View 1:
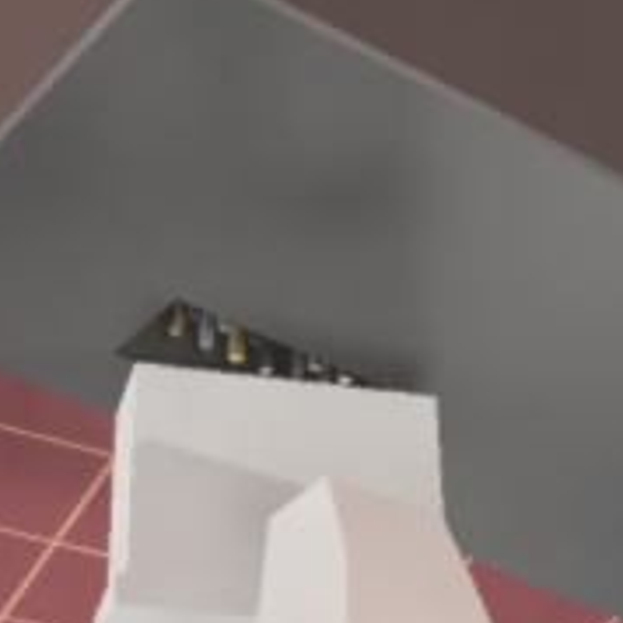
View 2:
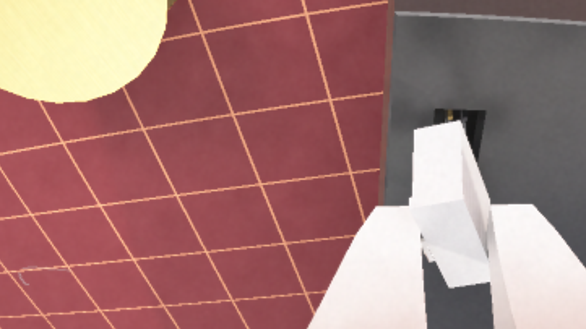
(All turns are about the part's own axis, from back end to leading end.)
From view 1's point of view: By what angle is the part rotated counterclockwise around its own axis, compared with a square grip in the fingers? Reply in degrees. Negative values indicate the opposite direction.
18.2

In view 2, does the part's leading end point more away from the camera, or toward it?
away

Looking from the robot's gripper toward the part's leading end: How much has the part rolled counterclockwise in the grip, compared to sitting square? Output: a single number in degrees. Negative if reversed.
18.2
